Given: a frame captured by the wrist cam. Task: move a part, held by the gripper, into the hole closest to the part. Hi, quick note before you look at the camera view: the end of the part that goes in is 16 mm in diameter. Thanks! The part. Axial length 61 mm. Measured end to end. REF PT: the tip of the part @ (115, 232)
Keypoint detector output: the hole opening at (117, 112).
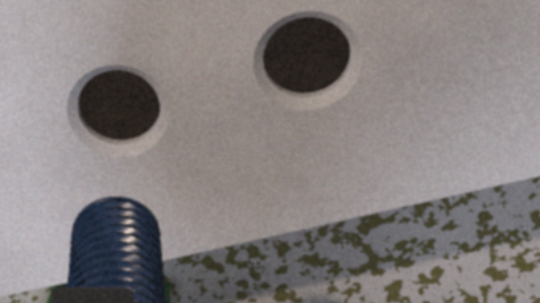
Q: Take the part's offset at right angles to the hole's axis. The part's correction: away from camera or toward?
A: Toward the camera.
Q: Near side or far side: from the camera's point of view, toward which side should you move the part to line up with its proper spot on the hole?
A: Near side
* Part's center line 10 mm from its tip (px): (115, 265)
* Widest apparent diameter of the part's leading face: 83 px
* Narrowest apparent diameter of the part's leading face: 69 px
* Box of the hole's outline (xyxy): [76, 74, 159, 148]
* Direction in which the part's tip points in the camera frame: [0.00, -0.53, 0.85]
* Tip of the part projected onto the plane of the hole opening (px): (134, 118)
